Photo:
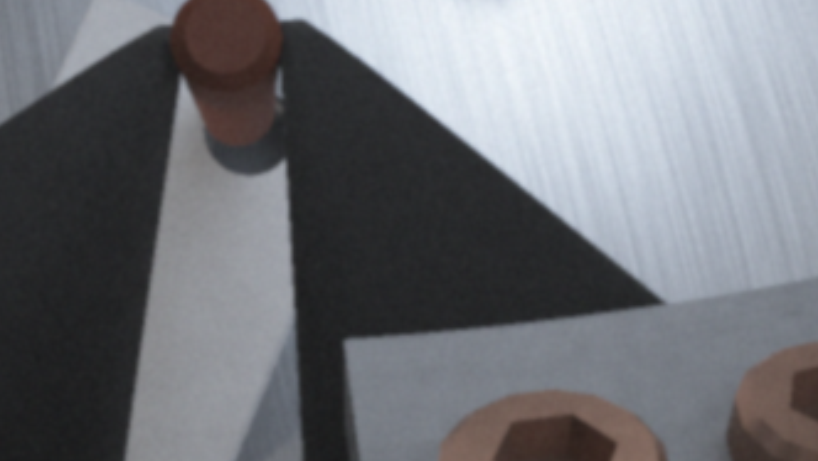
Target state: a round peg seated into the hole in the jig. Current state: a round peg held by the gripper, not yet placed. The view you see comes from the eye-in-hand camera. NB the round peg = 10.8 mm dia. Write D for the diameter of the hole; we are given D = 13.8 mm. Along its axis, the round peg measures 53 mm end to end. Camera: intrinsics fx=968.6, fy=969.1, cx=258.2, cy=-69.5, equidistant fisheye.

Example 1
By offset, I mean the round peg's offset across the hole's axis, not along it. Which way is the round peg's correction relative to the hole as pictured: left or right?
Right

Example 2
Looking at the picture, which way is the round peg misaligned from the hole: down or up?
Up

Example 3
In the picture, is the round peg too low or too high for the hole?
It's too high in the picture.

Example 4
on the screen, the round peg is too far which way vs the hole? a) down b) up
b

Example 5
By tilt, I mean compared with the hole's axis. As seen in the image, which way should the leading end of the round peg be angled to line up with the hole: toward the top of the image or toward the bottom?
bottom

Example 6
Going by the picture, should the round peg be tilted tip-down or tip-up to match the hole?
tip-down
